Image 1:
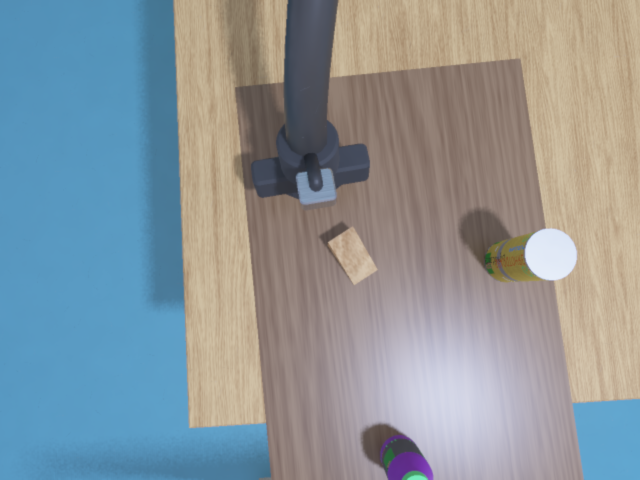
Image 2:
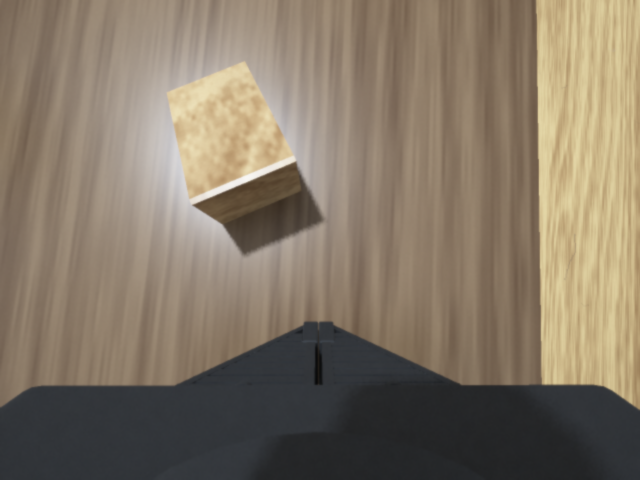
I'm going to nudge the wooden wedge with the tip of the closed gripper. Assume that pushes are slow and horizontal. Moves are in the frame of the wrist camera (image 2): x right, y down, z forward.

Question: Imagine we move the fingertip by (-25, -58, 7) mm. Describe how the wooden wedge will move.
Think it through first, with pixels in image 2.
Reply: The push goes from (318, 341) to (254, 190).
In image 2, it goes mostly up.
The center of mass is at (235, 149). Projected to the push's height, it's at (237, 153).
The push's line passes through the center of mass.
Pushing up, through the center of mass, slides it with almost no turn.
Answer: It slides along with almost no turn.
